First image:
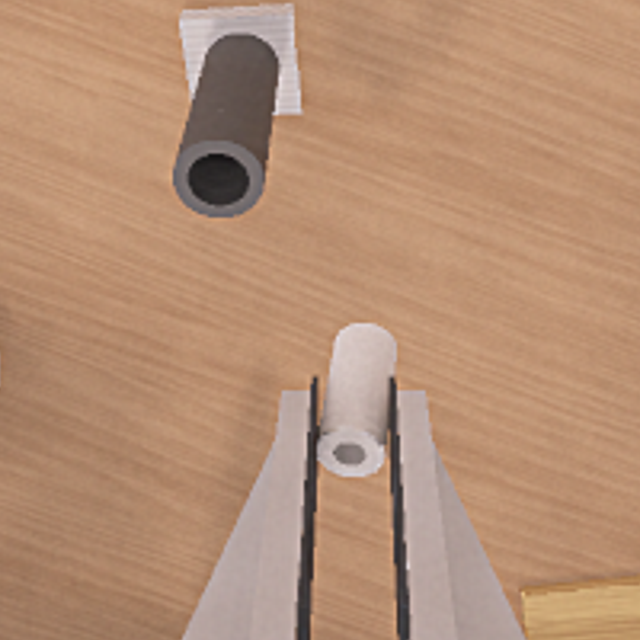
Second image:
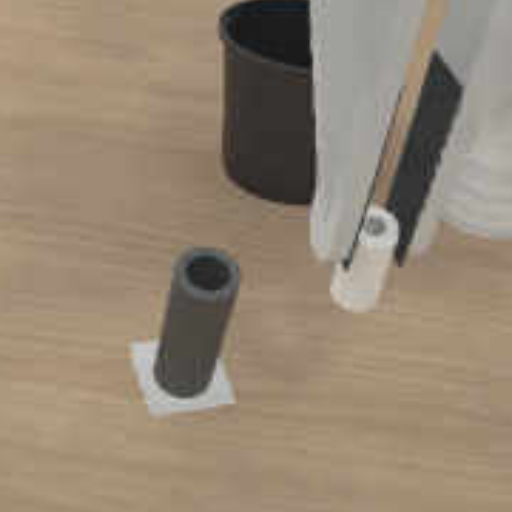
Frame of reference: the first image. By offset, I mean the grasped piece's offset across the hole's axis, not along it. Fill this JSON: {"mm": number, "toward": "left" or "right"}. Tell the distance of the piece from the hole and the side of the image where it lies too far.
{"mm": 22.7, "toward": "right"}
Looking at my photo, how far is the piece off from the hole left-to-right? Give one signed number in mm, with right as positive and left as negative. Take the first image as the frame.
+22.7 mm
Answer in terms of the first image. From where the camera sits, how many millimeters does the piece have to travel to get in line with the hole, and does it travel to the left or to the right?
22.7 mm, to the left
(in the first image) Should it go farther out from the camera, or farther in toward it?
Farther in toward the camera, 15.6 mm.
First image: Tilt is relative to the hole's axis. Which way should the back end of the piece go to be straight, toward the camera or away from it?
Toward the camera, by 3°.
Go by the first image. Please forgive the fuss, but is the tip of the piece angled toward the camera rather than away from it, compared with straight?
Yes
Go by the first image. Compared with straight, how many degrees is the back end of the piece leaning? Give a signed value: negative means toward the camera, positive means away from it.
+3°
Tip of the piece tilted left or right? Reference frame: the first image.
Right
